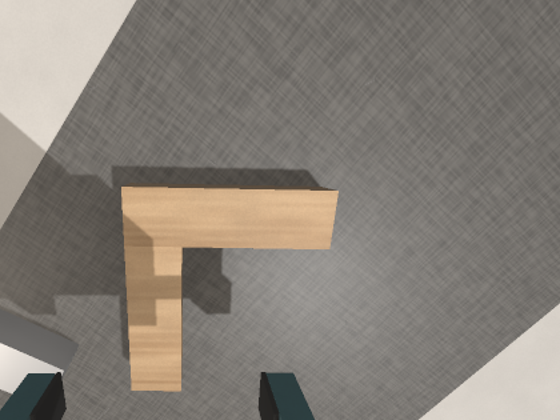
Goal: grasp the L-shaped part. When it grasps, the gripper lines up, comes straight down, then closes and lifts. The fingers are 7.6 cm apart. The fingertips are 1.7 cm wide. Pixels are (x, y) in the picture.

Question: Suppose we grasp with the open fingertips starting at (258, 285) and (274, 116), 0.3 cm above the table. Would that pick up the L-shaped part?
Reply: Yes.
